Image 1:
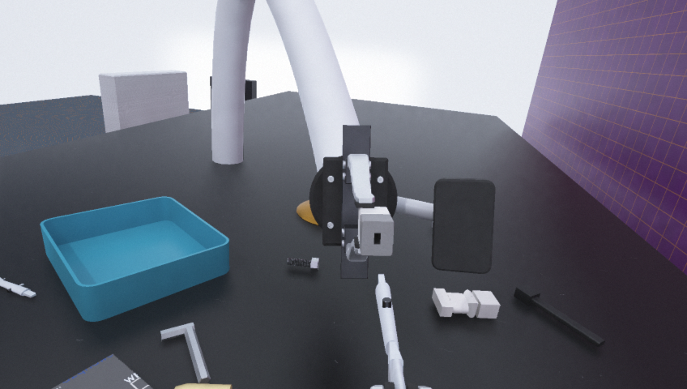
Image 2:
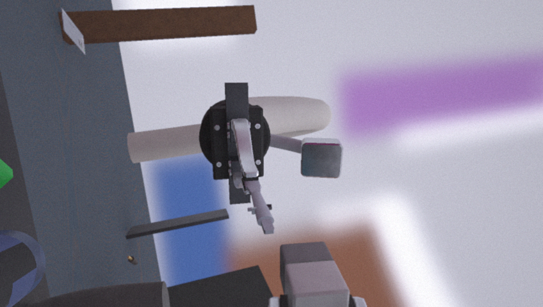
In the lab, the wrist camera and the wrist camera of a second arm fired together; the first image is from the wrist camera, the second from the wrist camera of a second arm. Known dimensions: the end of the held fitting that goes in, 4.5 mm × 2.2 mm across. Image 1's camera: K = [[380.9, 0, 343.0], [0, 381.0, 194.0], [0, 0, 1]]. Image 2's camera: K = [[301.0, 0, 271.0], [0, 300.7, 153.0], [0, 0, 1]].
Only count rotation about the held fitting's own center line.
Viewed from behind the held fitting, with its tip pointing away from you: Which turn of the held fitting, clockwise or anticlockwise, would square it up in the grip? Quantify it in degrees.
0 deg
